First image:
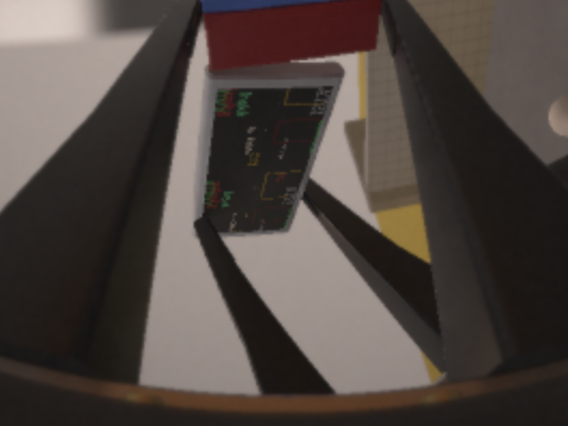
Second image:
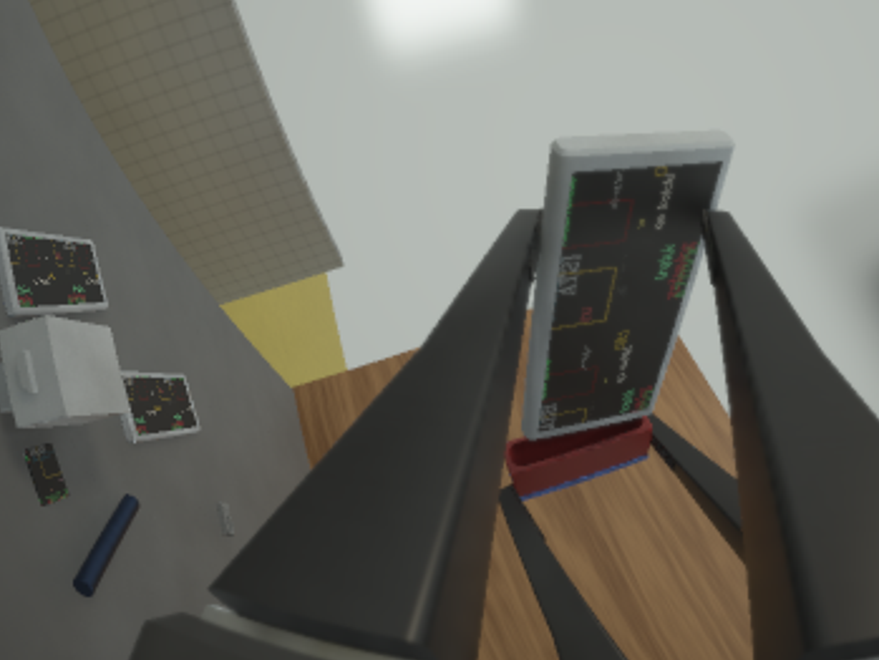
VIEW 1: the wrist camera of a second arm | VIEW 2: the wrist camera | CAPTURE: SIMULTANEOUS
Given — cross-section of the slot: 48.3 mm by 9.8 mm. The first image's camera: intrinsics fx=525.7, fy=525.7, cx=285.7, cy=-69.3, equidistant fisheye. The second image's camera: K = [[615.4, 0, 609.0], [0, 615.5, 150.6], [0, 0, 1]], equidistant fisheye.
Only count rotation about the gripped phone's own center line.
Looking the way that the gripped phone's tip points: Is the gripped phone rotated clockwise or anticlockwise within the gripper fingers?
anticlockwise
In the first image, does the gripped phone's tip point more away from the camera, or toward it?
toward
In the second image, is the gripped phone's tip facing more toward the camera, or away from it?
away
